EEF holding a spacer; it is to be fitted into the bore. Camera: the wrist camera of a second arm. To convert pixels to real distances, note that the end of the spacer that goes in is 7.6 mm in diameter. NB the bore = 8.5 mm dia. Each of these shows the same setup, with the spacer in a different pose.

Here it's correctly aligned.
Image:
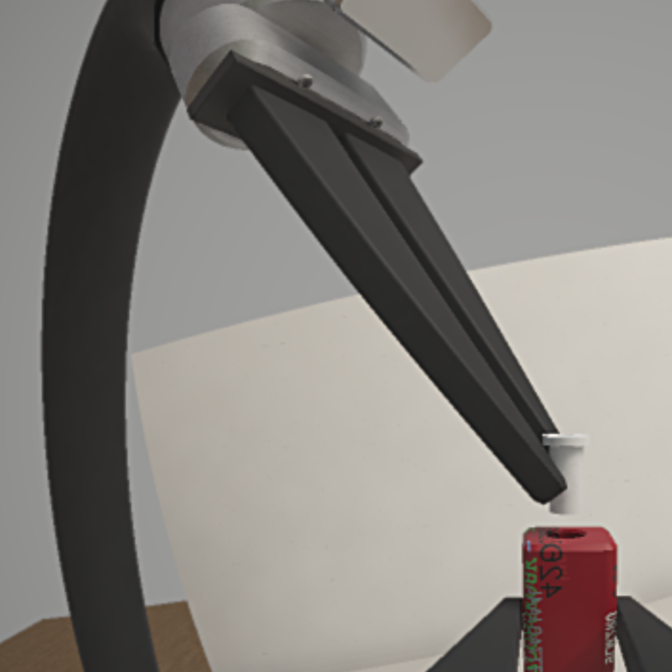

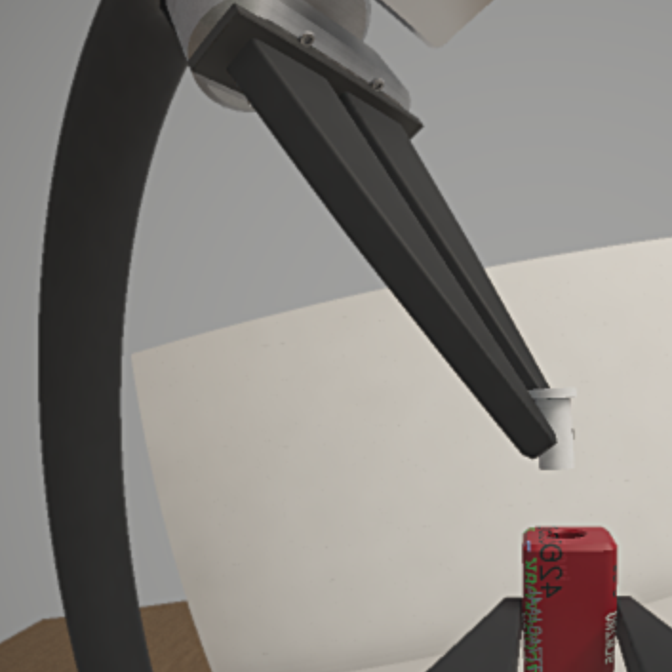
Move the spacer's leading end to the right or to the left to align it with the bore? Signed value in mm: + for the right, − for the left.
2.0
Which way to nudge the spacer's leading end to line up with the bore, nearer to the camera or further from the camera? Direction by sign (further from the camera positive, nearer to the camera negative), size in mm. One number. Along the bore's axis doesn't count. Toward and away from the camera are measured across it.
3.6
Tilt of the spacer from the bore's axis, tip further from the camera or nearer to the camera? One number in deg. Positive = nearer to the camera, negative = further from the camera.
1
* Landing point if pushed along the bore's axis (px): (556, 537)

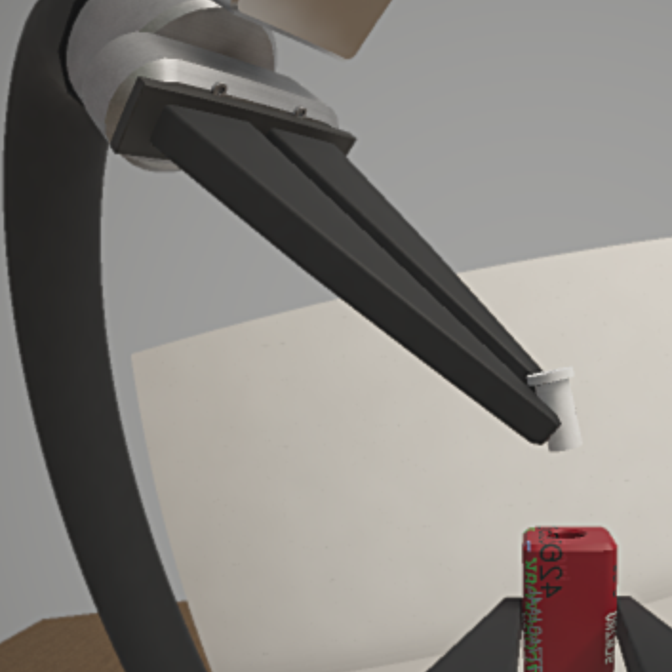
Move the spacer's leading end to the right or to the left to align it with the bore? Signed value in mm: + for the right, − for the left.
0.1
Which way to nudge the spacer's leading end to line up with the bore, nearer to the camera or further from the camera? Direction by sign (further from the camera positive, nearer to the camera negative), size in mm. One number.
0.3
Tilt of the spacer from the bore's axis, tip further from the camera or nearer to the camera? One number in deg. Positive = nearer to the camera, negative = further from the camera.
-5
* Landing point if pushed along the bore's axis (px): (565, 533)

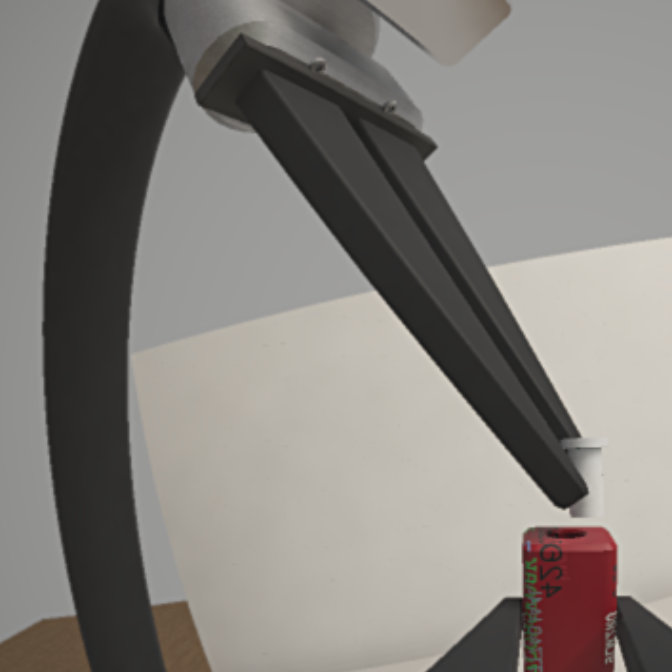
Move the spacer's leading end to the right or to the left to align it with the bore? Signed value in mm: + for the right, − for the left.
-4.7
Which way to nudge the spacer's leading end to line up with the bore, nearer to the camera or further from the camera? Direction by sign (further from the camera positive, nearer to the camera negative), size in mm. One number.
2.5
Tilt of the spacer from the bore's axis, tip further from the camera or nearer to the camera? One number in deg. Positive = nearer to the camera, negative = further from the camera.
6
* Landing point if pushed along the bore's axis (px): (586, 536)

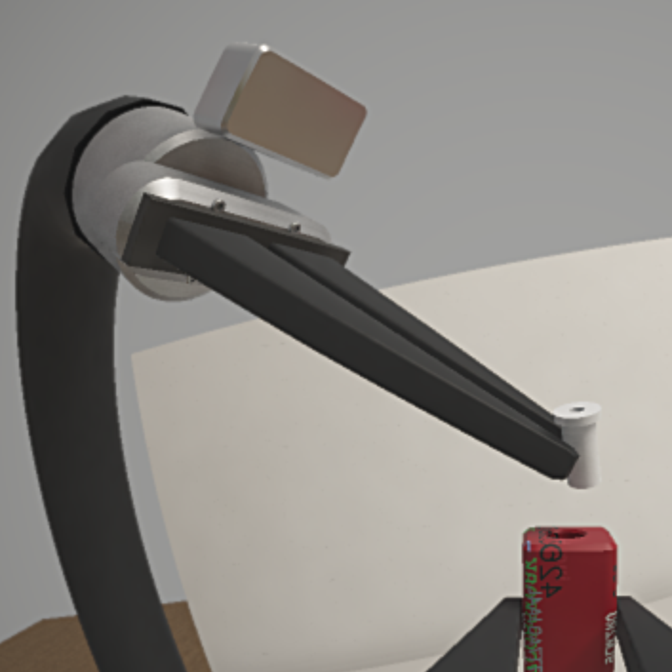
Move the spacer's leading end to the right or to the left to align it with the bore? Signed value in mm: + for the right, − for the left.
-4.1
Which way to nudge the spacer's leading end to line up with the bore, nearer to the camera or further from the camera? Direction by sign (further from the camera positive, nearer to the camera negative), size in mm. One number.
-0.9
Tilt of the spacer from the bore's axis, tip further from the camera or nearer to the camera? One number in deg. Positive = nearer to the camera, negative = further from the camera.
-17
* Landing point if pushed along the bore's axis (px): (583, 532)

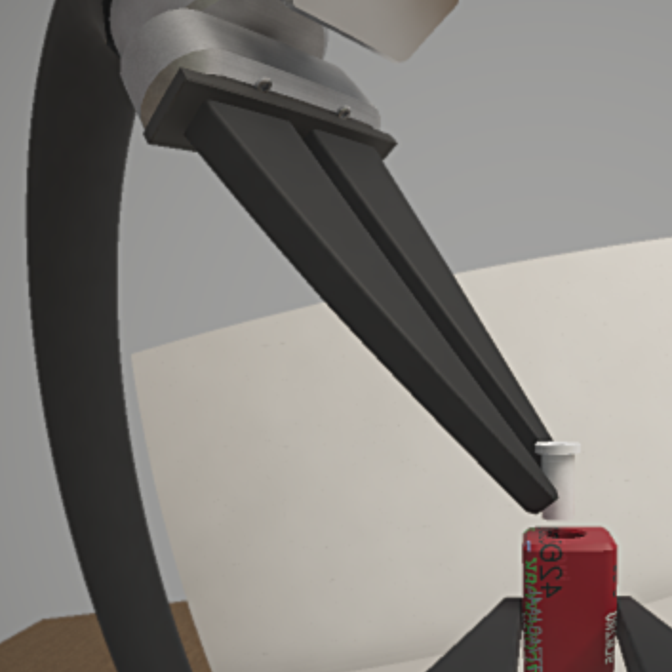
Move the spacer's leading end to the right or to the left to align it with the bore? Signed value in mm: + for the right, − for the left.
1.8
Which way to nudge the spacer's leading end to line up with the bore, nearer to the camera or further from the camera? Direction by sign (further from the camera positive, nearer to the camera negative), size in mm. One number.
-3.1
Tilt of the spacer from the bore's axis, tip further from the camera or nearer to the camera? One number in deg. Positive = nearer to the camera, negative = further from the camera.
0
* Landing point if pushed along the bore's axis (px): (557, 530)

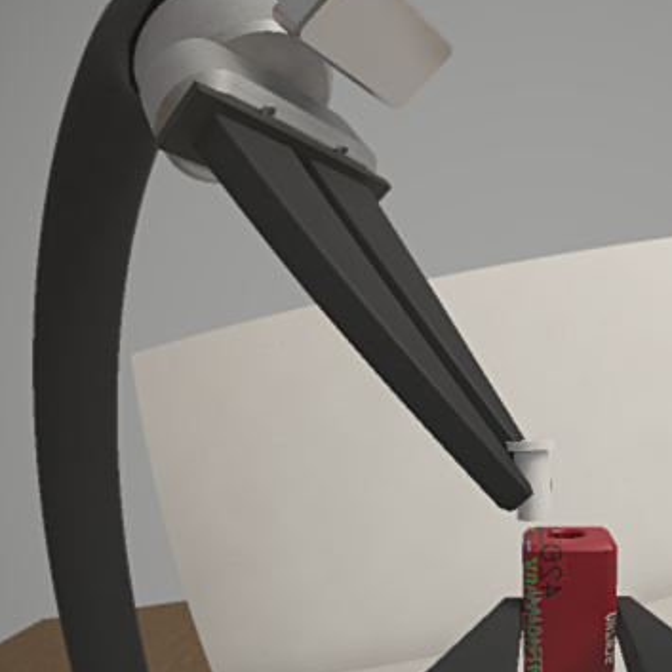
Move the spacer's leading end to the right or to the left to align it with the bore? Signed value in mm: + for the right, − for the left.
7.0
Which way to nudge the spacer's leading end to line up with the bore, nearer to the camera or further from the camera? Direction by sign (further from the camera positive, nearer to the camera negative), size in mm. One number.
3.2
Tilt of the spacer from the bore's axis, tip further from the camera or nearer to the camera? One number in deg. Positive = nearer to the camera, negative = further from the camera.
4
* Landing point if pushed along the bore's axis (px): (534, 536)

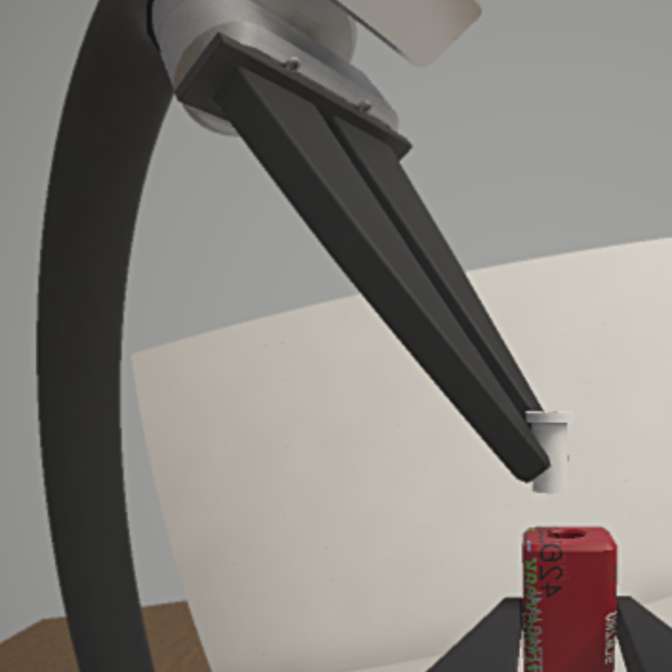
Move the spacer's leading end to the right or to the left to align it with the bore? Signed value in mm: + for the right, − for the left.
3.5
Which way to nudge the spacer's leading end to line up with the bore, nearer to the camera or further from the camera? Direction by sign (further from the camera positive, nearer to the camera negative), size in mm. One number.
2.6
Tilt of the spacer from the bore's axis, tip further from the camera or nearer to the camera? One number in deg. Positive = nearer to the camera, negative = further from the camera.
0
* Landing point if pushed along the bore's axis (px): (549, 536)
